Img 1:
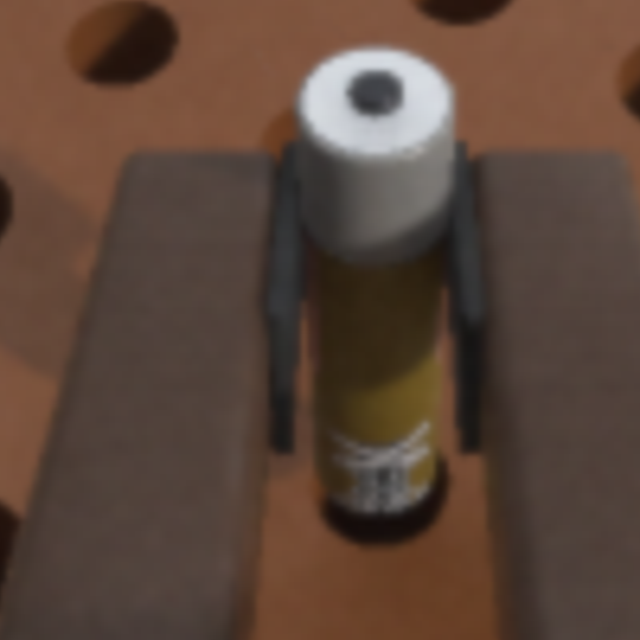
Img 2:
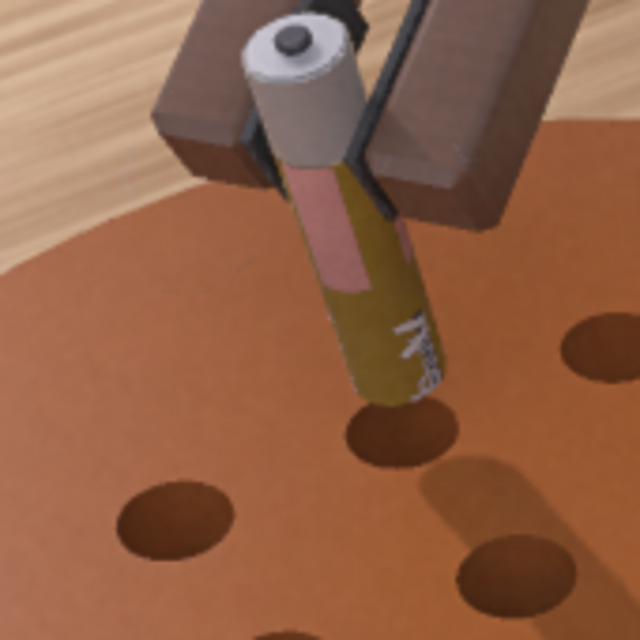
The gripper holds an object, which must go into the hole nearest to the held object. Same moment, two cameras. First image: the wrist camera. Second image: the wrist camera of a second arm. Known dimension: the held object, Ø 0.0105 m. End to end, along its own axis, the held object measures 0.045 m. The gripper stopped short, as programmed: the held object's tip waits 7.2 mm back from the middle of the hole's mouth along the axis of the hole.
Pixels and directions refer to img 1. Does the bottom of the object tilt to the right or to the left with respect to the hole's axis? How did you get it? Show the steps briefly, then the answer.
Bottom at [375, 461]
30 mm back along its center line: [375, 237]
If it were straight, that would be at [344, 279]
The difference has a component of 37.7 px to the right
At about 14.08 px/mm, that's 37.7 / 14.08 = 2.7 mm
Its back end leans asin(2.7 / 30) = 5° that way, so its bottom points to the left
Answer: Left
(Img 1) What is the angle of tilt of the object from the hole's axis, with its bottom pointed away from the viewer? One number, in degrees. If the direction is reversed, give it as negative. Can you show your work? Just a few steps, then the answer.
Bottom at [375, 461]
30 mm back along its center line: [375, 237]
If it were straight, that would be at [344, 279]
The difference has a component of 38.8 px away from the viewer
At about 11.9 px/mm, that's 38.8 / 11.9 = 3.3 mm
Its back end leans asin(3.3 / 30) = 6° that way, so its bottom points toward the viewer
Answer: -6
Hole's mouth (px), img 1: [380, 482]
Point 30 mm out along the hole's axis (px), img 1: [352, 314]
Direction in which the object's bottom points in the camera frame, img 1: [0.00, 0.66, 0.75]
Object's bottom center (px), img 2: [400, 373]
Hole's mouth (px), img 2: [402, 431]
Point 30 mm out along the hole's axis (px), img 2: [370, 207]
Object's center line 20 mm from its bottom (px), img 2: [355, 234]
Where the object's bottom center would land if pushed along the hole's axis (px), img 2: [407, 423]
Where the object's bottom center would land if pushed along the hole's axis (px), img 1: [381, 495]
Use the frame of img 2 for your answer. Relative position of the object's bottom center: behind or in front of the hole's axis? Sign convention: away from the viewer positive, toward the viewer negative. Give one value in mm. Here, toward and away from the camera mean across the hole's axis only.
1.1
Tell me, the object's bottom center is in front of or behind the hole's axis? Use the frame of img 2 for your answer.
Behind
